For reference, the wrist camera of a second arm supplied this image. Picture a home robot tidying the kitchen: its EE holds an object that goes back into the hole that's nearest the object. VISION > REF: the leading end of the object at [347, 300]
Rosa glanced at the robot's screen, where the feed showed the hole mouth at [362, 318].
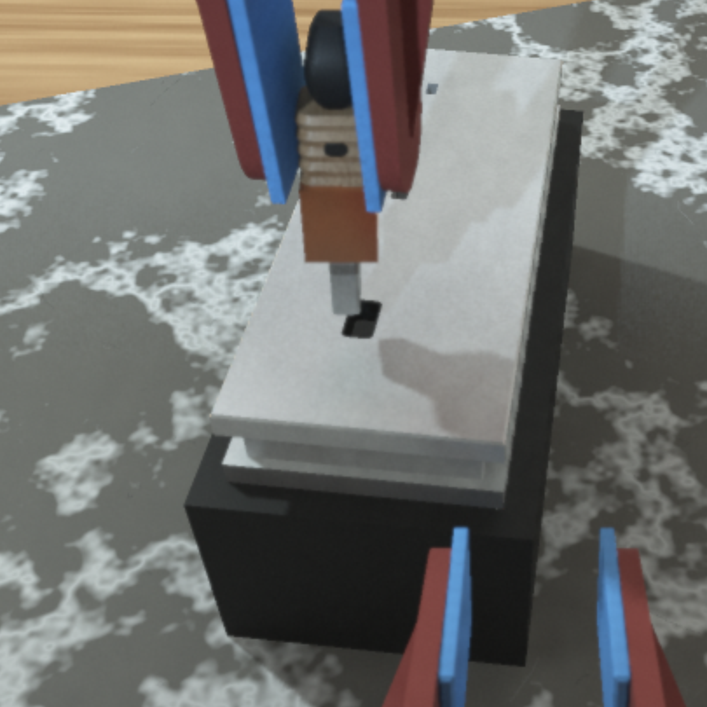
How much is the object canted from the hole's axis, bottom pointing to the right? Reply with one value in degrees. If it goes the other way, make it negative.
-2.8
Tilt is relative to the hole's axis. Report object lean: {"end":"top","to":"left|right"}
{"end":"top","to":"right"}
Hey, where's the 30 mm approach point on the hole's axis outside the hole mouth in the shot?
[345, 165]
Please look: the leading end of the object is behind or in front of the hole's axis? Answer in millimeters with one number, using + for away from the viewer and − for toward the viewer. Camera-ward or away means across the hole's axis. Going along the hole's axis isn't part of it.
-4
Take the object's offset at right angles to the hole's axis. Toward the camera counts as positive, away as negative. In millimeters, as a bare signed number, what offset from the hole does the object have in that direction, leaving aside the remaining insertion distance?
4
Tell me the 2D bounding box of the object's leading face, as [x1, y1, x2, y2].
[333, 286, 360, 314]
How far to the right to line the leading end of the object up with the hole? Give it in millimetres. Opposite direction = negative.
2
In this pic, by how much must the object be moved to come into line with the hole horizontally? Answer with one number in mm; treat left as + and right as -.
-2 mm
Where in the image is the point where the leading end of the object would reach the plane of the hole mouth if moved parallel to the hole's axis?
[351, 334]
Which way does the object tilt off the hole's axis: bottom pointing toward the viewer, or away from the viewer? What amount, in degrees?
6.7° toward
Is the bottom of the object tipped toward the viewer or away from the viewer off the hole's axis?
Toward
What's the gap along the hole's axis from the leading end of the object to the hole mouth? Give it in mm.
7 mm
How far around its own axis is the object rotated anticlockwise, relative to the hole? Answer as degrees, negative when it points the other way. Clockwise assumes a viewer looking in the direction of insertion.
10.9
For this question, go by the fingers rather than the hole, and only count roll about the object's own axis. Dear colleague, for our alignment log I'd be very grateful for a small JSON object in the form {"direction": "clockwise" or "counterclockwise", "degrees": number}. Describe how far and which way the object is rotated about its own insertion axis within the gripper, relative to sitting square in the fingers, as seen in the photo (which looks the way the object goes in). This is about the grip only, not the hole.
{"direction": "counterclockwise", "degrees": 11.0}
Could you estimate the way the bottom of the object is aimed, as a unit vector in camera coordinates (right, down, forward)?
[-0.06, 0.77, 0.64]
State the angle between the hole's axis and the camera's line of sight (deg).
47.5
